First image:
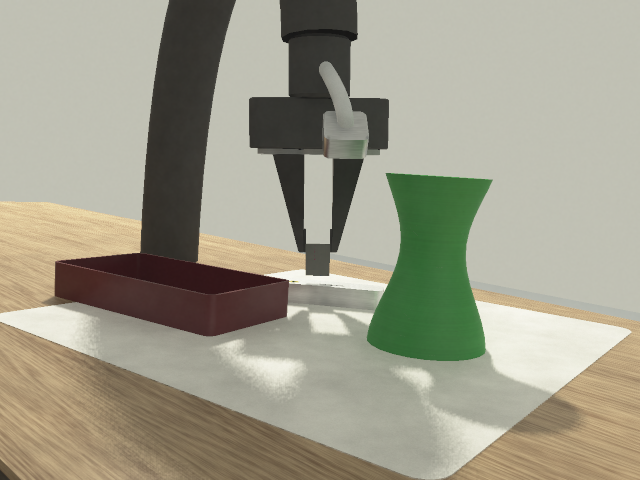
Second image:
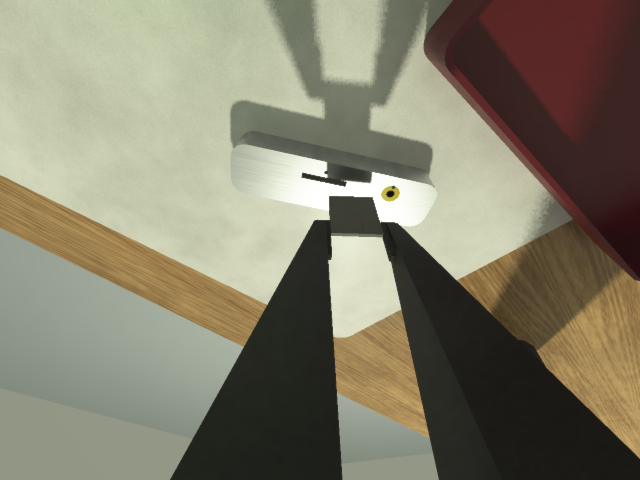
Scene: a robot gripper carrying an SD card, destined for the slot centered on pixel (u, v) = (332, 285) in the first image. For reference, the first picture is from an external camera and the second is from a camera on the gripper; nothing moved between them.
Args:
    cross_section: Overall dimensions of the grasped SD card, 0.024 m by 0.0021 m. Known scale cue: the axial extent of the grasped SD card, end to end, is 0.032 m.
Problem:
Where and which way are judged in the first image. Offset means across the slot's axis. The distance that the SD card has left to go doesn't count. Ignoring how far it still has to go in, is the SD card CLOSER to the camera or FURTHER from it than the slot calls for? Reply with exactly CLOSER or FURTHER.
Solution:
FURTHER
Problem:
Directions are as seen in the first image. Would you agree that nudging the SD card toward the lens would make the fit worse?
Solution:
No
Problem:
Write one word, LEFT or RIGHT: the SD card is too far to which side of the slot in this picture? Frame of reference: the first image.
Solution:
LEFT
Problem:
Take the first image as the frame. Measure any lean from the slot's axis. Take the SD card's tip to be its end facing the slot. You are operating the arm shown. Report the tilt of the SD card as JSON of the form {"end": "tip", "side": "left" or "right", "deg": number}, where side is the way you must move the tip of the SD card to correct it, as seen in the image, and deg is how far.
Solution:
{"end": "tip", "side": "left", "deg": 3}
